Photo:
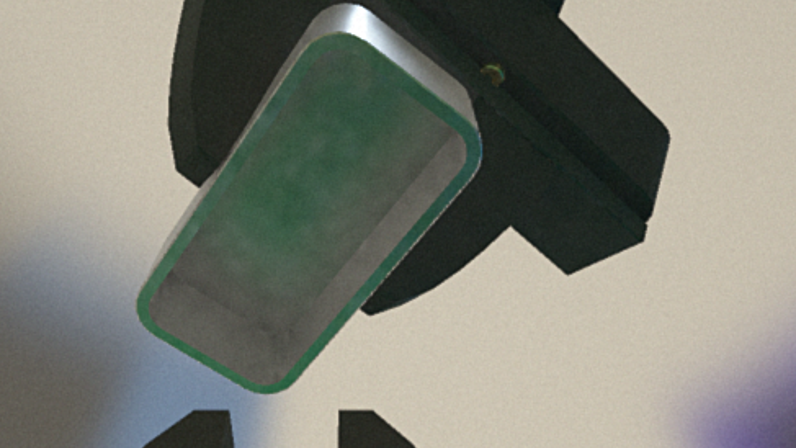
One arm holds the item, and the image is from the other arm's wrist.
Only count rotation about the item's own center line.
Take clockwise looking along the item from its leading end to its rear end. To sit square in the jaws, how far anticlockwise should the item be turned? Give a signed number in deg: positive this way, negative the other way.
-4

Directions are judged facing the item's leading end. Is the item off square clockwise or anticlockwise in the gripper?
Anticlockwise
